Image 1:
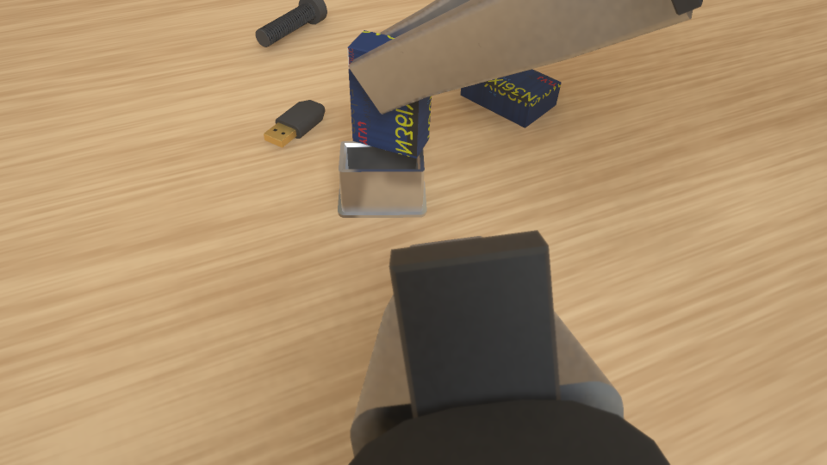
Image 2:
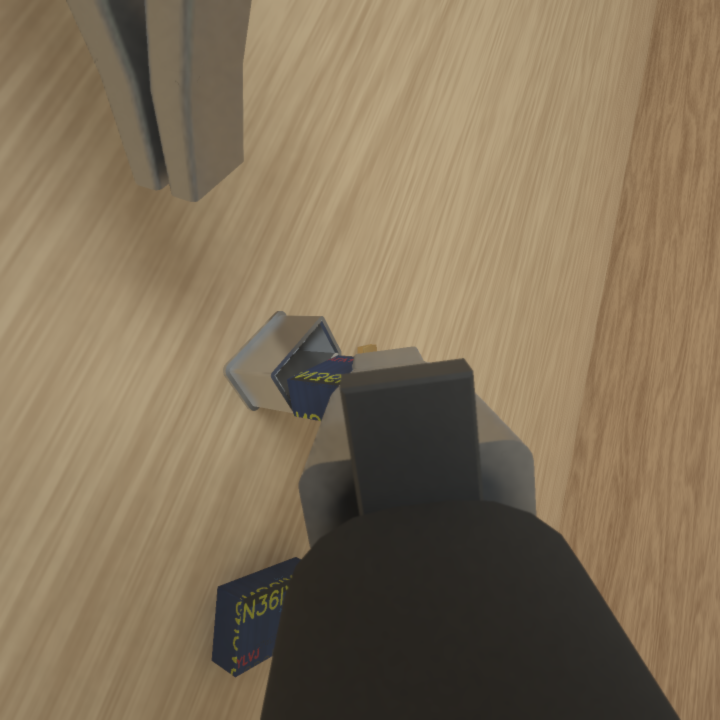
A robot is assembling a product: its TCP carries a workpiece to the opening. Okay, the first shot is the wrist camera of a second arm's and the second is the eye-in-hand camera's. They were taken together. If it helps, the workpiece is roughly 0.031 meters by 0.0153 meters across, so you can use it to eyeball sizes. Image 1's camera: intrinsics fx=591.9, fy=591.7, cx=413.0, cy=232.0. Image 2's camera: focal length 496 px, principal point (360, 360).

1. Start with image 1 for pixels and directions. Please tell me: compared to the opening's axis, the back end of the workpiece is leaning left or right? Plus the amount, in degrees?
0 degrees

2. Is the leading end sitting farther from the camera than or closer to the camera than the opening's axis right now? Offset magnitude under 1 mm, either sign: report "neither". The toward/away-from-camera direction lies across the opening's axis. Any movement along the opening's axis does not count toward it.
farther

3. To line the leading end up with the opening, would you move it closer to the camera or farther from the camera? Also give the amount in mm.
closer, 7.2 mm

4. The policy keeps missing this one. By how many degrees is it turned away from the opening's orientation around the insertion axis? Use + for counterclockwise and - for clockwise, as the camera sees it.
-24°

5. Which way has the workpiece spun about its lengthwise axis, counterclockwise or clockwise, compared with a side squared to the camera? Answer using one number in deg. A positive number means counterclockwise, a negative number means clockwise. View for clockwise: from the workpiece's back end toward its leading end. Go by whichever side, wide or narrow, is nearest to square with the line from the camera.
-24
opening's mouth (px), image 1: (381, 156)
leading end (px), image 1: (391, 140)
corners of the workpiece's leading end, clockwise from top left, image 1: (367, 124), (427, 140), (416, 158), (354, 141)
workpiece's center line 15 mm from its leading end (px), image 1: (391, 113)
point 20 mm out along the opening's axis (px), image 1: (381, 118)
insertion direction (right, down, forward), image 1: [-0.03, 0.69, 0.72]
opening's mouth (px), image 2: (309, 363)
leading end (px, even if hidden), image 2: (315, 384)
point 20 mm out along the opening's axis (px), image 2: (347, 367)
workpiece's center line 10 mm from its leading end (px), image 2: (334, 386)
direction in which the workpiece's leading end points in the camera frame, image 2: [-0.79, -0.06, 0.60]
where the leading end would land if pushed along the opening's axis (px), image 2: (310, 383)
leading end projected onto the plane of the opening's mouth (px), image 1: (391, 146)
